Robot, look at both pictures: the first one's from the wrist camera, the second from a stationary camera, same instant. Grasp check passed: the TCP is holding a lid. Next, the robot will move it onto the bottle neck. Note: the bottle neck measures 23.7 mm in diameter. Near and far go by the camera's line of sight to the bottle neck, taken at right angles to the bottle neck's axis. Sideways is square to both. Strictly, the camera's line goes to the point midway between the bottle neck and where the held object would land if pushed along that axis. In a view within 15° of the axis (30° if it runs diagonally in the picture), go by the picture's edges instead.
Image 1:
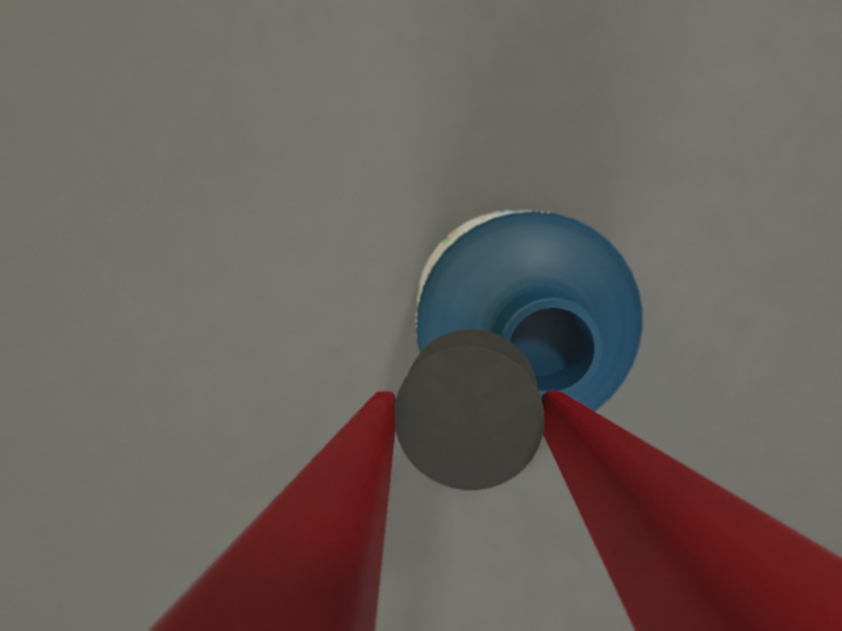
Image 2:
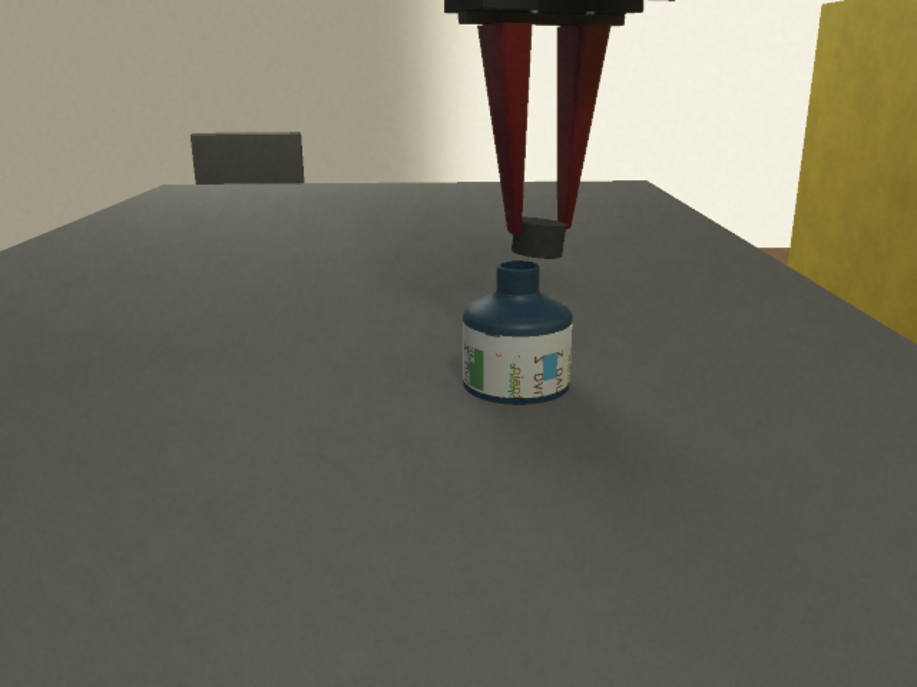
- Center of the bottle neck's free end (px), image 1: (551, 350)
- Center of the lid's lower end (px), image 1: (471, 392)
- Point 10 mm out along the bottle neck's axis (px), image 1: (561, 361)
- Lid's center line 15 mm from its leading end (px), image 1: (468, 413)
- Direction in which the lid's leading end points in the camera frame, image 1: [0.12, -0.16, 0.98]
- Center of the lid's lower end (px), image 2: (536, 253)
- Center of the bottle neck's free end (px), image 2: (518, 265)
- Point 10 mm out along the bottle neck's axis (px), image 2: (518, 247)
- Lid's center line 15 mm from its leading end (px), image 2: (539, 227)
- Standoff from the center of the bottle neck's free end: 2.8 mm
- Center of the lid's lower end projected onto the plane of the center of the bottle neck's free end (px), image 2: (536, 258)
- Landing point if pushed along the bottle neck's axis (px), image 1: (470, 389)
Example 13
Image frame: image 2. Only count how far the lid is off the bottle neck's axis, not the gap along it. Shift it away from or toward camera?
Toward
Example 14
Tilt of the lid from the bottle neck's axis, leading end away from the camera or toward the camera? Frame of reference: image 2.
Toward
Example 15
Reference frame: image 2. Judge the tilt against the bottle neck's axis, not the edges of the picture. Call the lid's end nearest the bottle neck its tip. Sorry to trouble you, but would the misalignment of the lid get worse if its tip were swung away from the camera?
No
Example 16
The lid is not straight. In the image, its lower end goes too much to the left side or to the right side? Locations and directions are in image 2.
left
